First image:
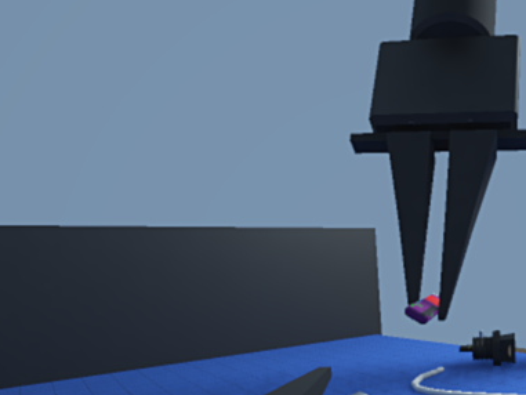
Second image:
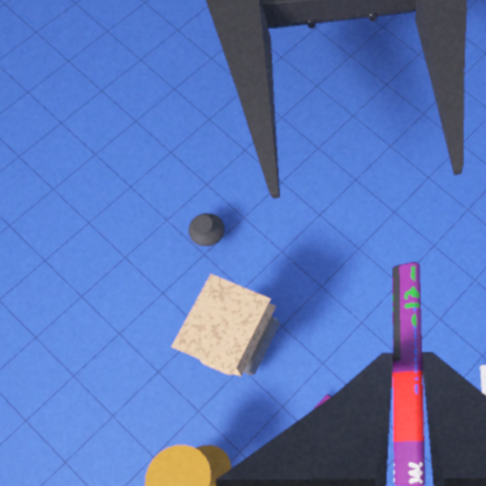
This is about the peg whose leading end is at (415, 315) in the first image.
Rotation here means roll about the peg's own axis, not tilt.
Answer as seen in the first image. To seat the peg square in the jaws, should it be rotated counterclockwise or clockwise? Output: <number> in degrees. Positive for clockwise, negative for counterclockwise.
-28.5
